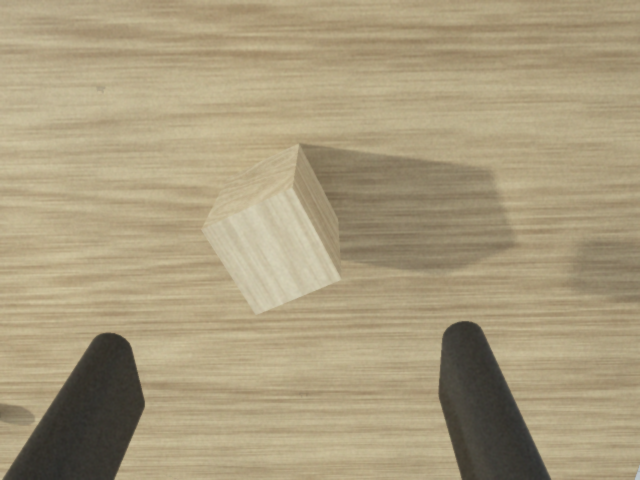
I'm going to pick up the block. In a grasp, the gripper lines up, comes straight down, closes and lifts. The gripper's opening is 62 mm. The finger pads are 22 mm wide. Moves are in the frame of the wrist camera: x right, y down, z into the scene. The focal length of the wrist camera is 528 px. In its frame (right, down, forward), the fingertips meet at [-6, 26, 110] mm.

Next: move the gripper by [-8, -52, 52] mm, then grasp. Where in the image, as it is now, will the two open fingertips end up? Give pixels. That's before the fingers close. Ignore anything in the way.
[171, 159] and [373, 151]

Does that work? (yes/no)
no
